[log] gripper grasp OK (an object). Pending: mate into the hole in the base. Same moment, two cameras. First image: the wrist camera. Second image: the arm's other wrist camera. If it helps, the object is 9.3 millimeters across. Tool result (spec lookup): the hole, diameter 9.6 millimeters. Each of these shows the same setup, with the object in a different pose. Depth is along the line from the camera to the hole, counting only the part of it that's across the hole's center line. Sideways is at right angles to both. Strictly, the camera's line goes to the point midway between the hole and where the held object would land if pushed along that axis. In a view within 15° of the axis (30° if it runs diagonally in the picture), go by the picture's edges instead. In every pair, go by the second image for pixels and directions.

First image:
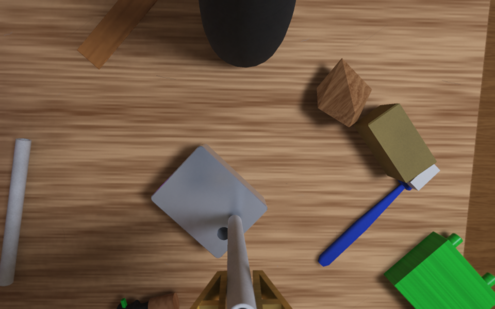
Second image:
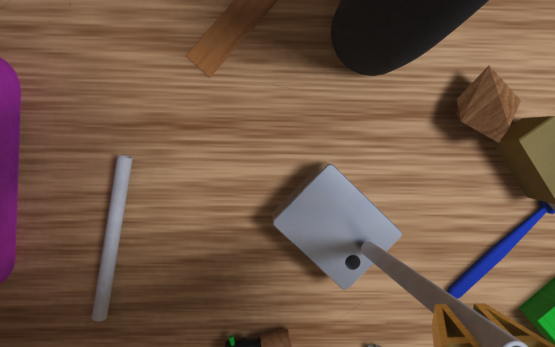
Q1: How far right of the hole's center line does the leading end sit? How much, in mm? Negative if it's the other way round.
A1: 7.7

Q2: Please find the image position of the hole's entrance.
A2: (352,262)

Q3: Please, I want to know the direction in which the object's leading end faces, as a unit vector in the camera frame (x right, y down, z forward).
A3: [-0.05, -0.02, 1.00]

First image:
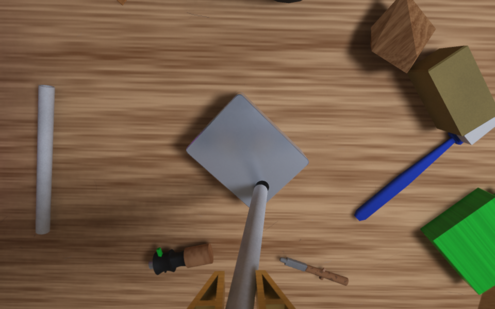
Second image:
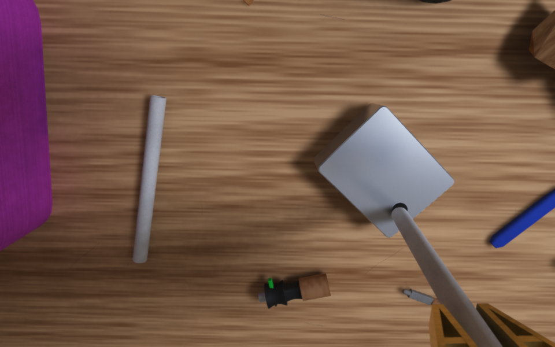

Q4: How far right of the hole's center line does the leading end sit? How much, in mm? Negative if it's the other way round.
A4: -1.8

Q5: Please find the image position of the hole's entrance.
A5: (399,210)

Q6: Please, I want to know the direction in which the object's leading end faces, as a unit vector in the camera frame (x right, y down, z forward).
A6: [0.12, -0.27, 0.96]
